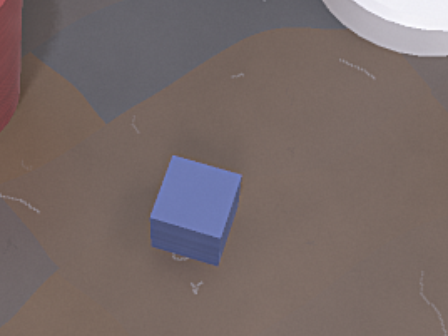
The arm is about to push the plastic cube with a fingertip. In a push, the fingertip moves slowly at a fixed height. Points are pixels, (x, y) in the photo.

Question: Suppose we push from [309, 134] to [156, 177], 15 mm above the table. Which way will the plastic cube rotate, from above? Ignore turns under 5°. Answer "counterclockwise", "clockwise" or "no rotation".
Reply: counterclockwise
